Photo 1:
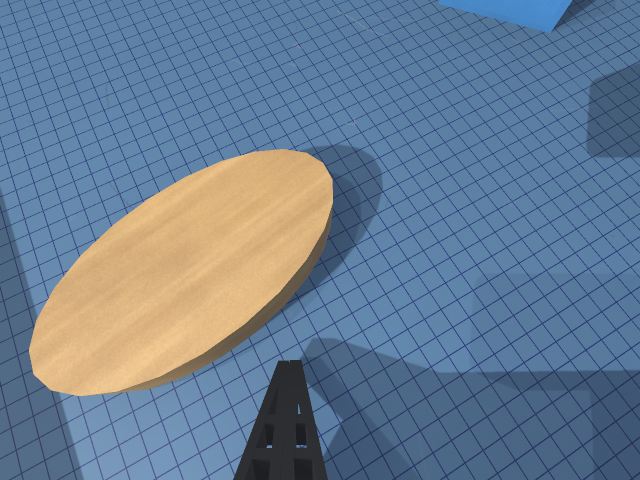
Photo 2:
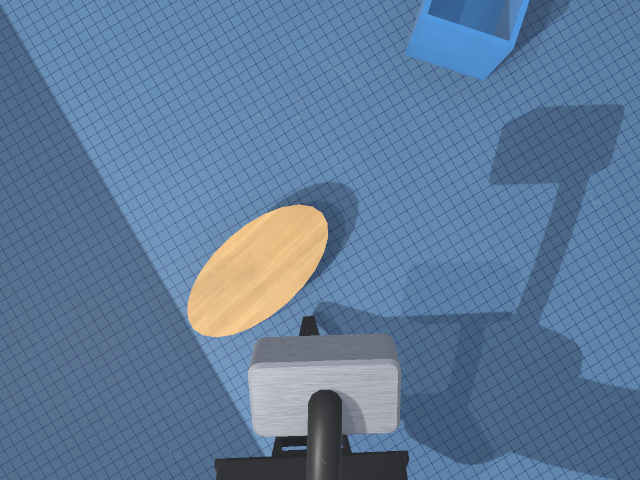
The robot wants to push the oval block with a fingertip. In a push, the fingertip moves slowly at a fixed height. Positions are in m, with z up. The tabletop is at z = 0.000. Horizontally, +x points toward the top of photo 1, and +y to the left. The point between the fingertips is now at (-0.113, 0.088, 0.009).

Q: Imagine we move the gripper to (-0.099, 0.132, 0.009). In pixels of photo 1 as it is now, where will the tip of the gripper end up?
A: (176, 328)

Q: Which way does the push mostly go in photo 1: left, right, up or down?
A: left

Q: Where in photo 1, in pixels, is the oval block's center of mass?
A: (203, 266)

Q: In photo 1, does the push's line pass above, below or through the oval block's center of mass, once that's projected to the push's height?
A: Below it

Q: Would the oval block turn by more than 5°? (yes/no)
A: yes

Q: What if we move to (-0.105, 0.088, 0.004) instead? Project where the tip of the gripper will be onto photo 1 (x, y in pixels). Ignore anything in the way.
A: (291, 346)

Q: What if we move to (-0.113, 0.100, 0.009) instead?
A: (259, 369)
